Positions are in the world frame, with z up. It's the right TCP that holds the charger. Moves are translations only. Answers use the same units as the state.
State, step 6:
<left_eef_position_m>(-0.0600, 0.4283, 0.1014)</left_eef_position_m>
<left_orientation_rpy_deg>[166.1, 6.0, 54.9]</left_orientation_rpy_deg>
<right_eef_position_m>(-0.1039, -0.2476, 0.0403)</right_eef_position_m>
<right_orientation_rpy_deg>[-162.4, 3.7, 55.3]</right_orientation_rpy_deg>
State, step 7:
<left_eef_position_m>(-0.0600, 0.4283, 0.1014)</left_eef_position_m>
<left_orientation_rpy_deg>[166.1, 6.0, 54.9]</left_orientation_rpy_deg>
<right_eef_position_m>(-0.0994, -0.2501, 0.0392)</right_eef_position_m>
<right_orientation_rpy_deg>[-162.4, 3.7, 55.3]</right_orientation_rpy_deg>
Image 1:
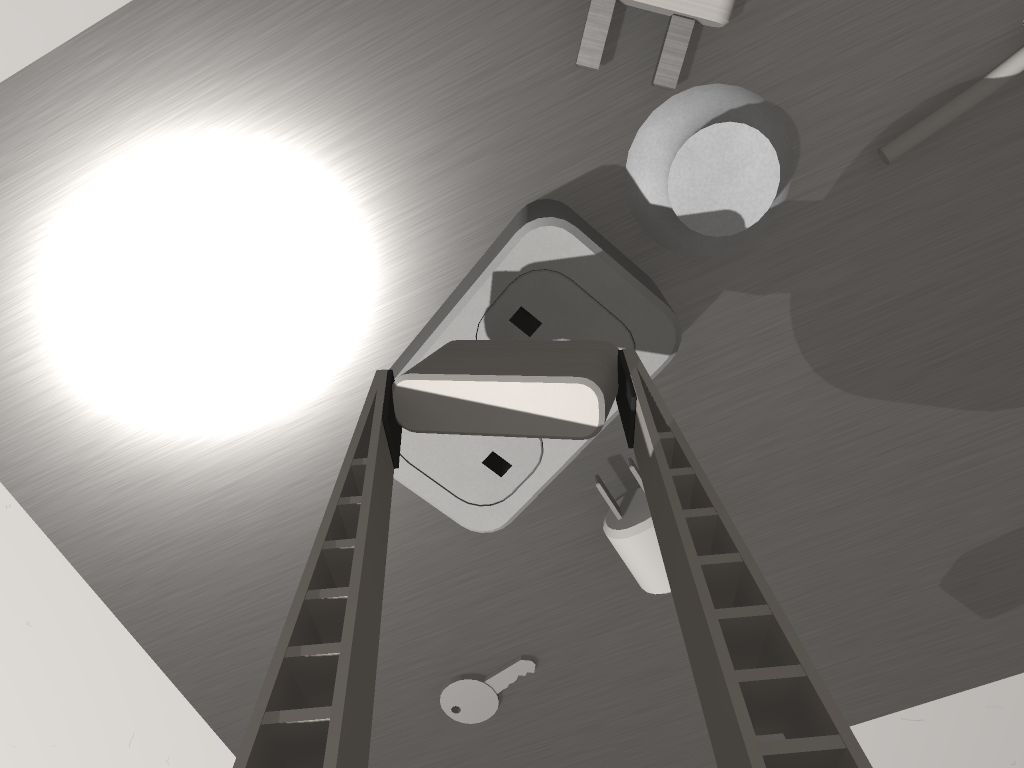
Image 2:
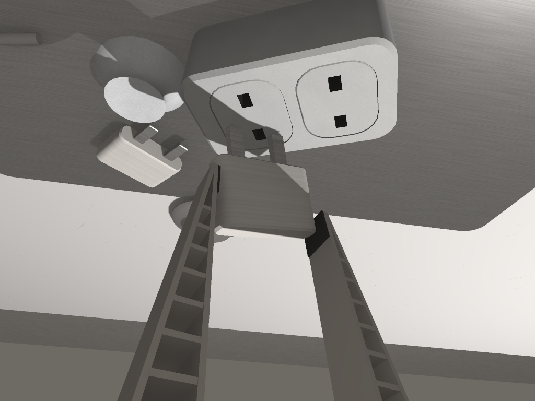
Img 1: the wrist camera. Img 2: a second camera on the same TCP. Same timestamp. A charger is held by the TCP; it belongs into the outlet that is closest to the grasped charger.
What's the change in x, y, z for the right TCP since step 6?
(0.0045, -0.0025, -0.0011)
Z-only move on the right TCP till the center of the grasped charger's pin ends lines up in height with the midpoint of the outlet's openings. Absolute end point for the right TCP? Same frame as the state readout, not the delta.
(-0.0994, -0.2501, 0.0339)
